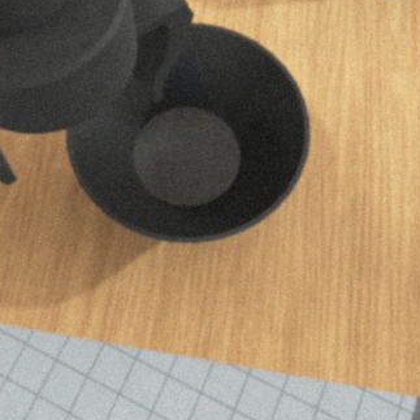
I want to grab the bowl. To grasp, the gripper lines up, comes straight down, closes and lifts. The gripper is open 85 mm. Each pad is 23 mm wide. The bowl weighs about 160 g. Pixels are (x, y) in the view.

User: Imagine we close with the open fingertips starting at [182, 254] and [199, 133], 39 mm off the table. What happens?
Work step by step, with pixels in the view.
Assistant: Way in: clear.
The fingers overlap it by 19 mm from their tips.
Width at the pads: 18 mm
Once gripped, the pads press on it about 30° from head-on.
Weight: about 160 g
Center of mass: [186, 143], 72 mm horizontally from the middle of where it's gripped
That's more twist than the pads can resist.
Answer: It swings in the fingers, since they grip too far from its center of mass.
